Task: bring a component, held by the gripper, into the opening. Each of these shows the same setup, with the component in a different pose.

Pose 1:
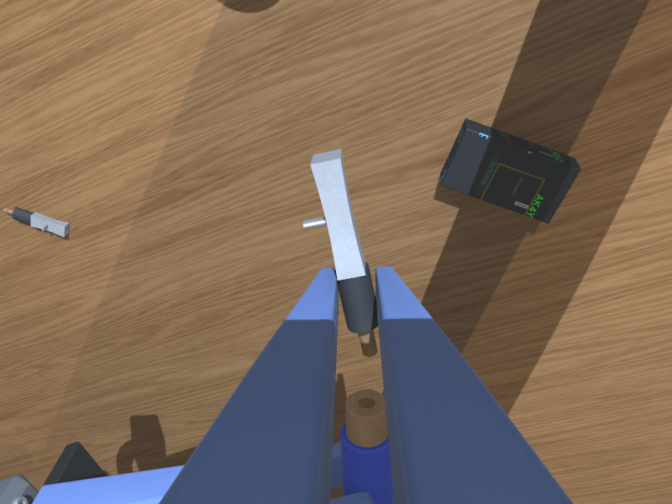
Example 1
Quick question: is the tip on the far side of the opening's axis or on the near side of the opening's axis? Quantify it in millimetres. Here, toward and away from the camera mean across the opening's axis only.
far side, 4.0 mm
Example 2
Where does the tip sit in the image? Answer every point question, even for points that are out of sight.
x=370, y=352

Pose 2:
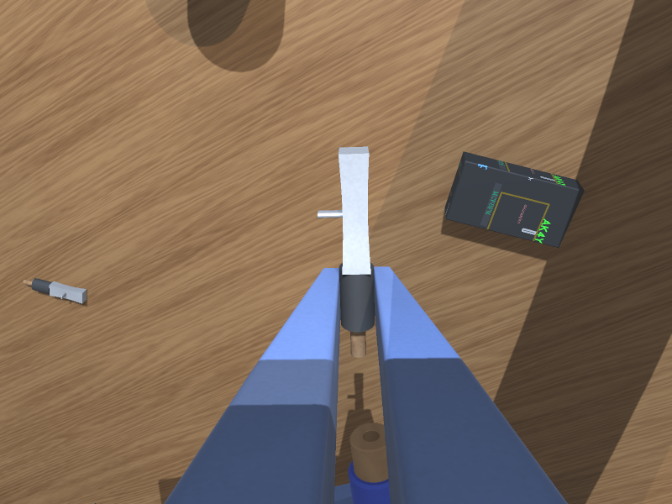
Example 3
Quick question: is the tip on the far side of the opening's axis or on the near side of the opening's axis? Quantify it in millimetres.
far side, 7.1 mm
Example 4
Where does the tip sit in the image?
x=358, y=354

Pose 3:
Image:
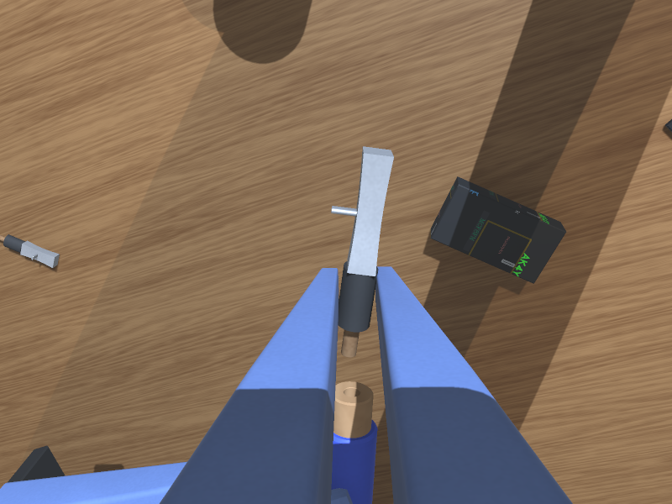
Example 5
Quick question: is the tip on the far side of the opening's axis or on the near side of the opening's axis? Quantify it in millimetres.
far side, 1.3 mm
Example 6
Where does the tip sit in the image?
x=348, y=353

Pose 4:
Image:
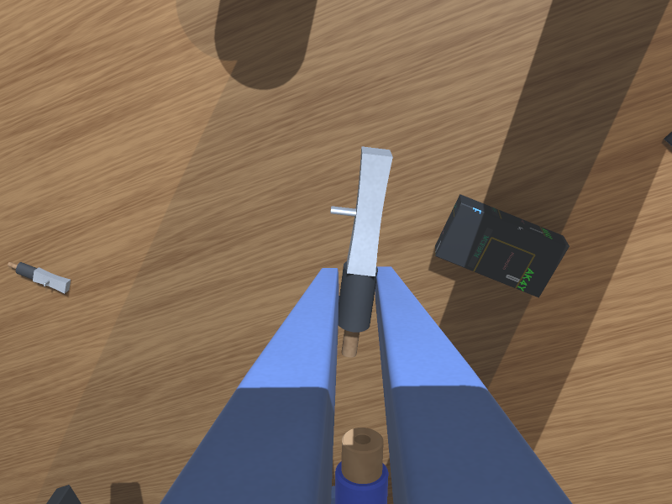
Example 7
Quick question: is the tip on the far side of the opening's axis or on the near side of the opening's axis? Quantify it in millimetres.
far side, 0.1 mm
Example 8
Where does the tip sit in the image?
x=348, y=353
